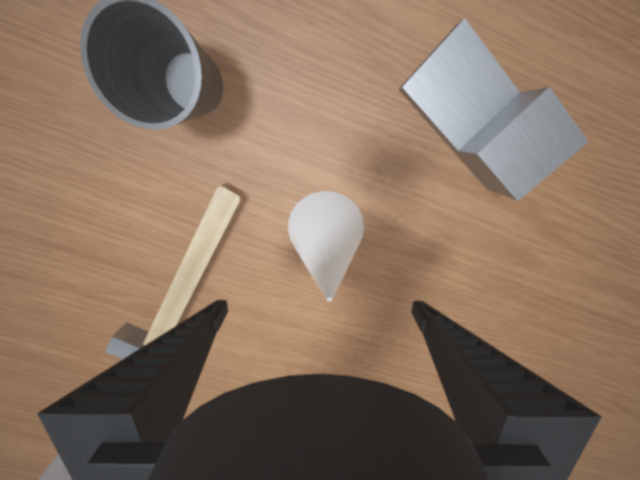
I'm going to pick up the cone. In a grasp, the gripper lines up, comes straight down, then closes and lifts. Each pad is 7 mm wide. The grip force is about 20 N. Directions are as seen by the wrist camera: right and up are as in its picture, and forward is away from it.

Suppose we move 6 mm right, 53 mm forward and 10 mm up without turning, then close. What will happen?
It's held firmly, and lifts cleanly.

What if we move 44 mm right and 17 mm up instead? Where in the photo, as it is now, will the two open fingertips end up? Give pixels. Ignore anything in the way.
(314, 272) and (498, 273)

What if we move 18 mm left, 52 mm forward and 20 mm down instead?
(226, 316) and (360, 317)

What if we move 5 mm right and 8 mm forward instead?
(242, 301) and (416, 302)

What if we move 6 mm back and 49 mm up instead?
(223, 209) and (415, 210)
